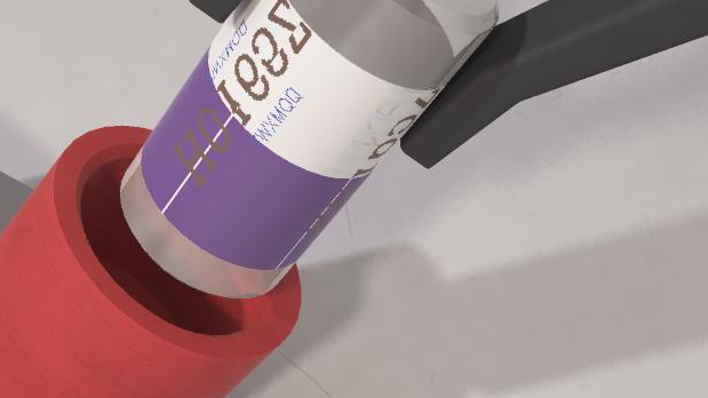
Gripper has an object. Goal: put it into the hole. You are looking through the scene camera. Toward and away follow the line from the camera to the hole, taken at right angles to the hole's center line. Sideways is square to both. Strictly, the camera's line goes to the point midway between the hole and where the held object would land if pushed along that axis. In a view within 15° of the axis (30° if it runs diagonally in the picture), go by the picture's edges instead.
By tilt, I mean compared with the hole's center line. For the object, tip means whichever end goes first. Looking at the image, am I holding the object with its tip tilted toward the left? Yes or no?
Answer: No
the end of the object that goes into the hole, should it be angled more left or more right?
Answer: left
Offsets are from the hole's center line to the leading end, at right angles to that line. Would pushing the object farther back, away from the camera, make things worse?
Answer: No
